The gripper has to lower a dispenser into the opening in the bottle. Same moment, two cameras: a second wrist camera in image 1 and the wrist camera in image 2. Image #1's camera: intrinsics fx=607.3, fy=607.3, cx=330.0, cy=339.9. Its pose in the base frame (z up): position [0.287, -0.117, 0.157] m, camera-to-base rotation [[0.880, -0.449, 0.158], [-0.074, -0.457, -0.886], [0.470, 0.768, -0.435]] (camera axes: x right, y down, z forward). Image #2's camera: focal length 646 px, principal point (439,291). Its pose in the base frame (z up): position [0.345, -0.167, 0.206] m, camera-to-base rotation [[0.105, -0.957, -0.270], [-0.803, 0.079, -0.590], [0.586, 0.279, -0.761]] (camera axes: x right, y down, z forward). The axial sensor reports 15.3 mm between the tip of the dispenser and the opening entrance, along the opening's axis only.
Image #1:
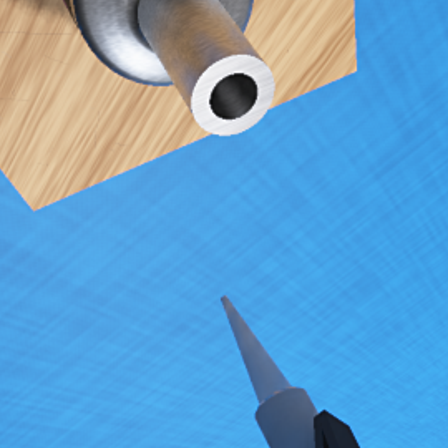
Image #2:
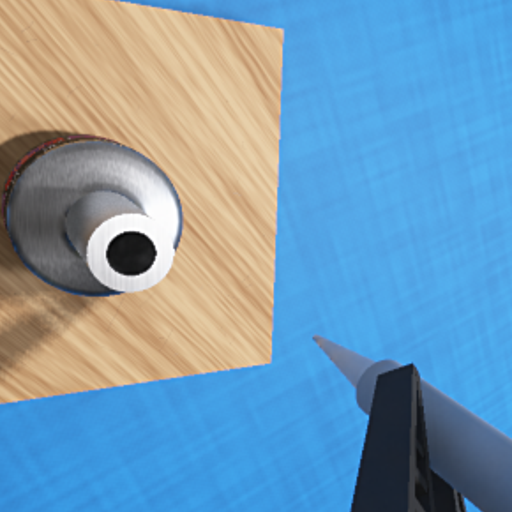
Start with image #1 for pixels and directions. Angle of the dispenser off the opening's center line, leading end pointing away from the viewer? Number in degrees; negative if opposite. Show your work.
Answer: If it were straight, the dispenser would be seen about 56° from end-on
It's seen about 56° from end-on
Its back end leans 56 - 56 = 0°
Final answer: 0
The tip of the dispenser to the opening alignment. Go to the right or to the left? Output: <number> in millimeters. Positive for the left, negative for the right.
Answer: -22.4
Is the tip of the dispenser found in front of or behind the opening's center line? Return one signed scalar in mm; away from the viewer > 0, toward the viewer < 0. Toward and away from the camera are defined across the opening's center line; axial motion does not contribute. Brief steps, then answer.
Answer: Image #1: leading end at (223,297), opening at (234,97)
Image #2: leading end at (315,337), opening at (131,253)
Let g be the gap along the axis, d the offset away from image #1's camera, and s the offset to the right in image #1
s ≈ -22.4 mm
In image #1 it looks 31.9 mm out along the axis: 0.66 g + 0.74 d + 0.1 s = 31.9
In image #2 it looks 16.4 mm across the axis (right is positive): 0.86 d + 0.51 s = 16.4
Solving: g = 15.5 mm, d = 32.4 mm
Final answer: +32.4
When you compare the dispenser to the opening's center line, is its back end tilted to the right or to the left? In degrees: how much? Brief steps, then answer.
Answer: Leading end at (223,297)
30 mm back along its center line: (282,408)
If it were straight, that would be at (282,408)
The difference has a component of 0.0 px to the left
At about 5.01 px/mm, that's 0.0 / 5.01 = 0.0 mm
Its back end leans asin(0.0 / 30) = 0° that way
Final answer: 0°
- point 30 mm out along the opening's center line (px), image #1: (307,205)
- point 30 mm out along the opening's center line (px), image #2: (170,294)
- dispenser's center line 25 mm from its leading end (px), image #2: (370,379)
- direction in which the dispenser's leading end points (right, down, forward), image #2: [-0.59, -0.28, 0.76]
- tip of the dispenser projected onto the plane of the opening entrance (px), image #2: (288,316)
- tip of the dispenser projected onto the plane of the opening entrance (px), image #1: (198,249)
